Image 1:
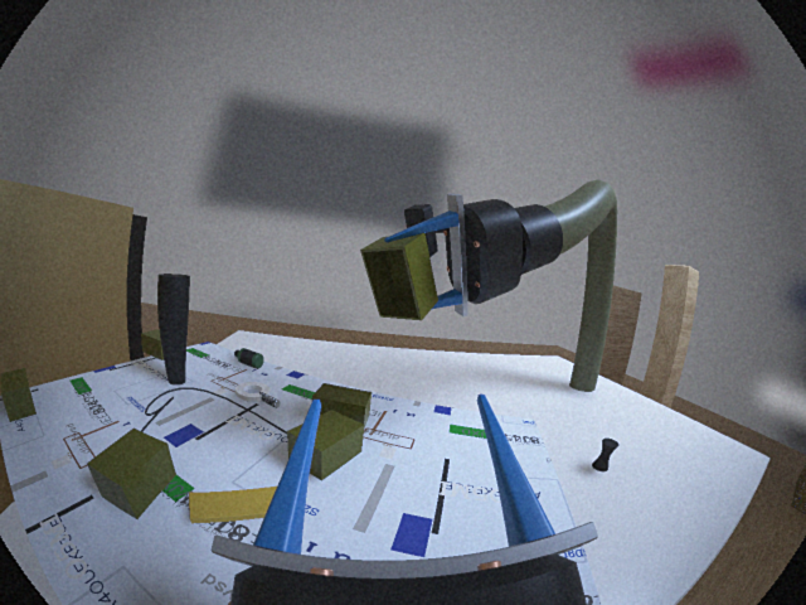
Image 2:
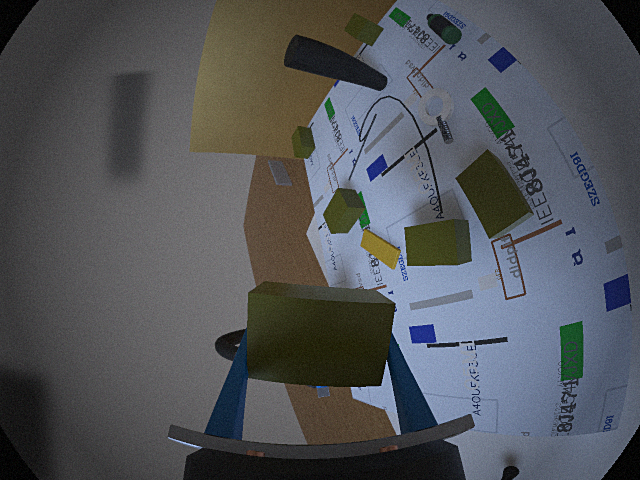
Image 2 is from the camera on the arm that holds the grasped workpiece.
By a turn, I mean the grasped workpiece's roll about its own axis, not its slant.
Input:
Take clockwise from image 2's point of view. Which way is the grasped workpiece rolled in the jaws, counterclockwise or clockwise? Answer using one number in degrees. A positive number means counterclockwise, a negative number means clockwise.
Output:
-6.6
